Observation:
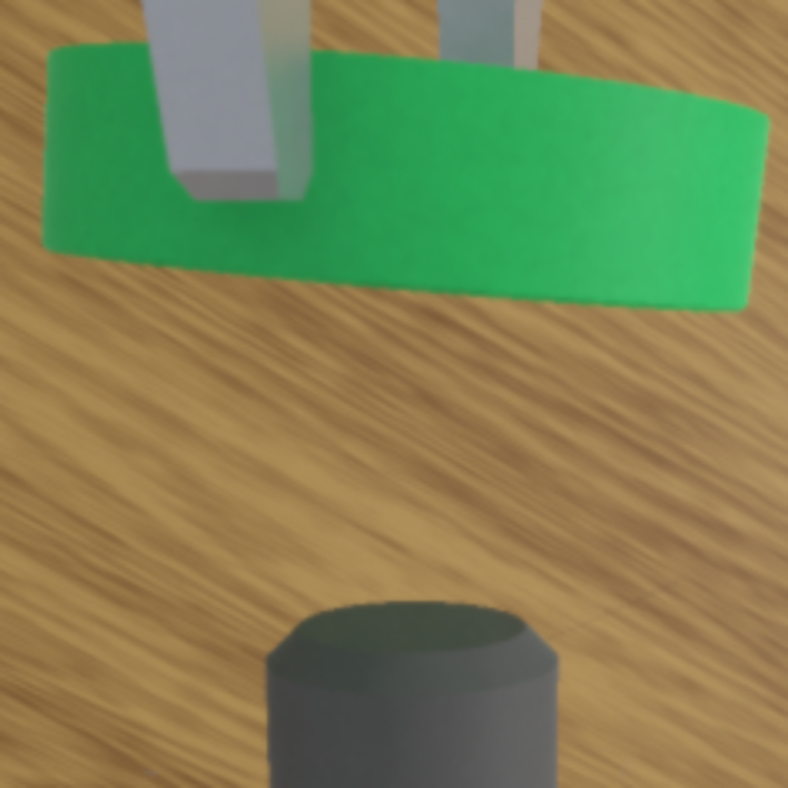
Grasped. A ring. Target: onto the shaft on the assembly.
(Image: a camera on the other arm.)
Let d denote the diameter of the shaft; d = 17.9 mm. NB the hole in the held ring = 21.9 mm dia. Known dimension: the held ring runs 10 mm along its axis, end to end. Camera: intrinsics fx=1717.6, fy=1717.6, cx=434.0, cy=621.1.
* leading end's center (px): x=396, y=278
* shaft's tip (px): x=411, y=625
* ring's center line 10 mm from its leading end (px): x=411, y=95
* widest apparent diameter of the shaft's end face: 228 px
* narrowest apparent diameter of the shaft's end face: 52 px
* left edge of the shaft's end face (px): x=297, y=626
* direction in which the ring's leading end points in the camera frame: [-0.09, 0.97, 0.22]
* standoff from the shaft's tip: 20.6 mm
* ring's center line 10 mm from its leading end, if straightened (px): x=394, y=95
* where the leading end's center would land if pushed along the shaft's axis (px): x=399, y=632
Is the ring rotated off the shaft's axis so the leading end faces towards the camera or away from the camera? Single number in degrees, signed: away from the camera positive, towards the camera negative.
0
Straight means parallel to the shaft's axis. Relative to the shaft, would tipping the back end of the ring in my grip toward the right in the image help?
No
